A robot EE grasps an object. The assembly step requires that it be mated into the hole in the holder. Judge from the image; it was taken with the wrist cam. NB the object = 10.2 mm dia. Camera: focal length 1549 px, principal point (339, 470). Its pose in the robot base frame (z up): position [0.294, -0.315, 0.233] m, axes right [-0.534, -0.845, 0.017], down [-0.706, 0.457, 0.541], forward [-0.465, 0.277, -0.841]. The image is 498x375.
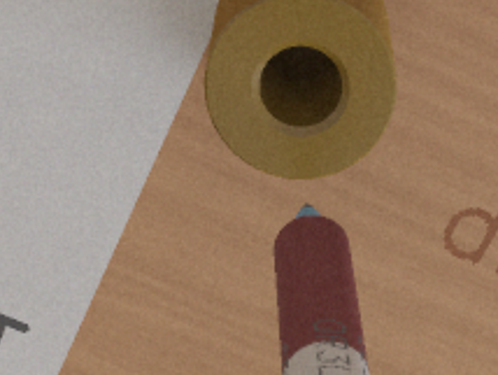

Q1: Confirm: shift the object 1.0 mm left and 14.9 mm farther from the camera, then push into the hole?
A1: Not yet. That move goes the wrong way. Tilt the object's back end 3° left and 4° closer to the camera, pivoting on its leading end. Shift the object 1.0 mm left and 14.9 mm closer to the camera. Then slide it straight in.
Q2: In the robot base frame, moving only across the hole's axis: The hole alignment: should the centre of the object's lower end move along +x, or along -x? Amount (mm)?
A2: 13.0 mm +x
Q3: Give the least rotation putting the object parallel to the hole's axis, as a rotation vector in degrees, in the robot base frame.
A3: [-1, 5, 0]
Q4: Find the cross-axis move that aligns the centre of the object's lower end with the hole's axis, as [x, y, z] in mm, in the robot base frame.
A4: [13.0, -7.4, 0.0]
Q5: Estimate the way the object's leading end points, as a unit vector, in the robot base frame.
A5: [0.08, 0.01, -1.00]
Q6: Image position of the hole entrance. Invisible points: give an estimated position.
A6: (300, 89)
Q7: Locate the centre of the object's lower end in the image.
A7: (307, 206)
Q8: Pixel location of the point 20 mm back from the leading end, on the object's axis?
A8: (314, 276)
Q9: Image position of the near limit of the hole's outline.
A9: (300, 48)
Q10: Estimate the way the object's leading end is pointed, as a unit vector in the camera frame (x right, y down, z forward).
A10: [-0.07, -0.59, 0.80]
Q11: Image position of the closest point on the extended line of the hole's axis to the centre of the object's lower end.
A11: (300, 103)
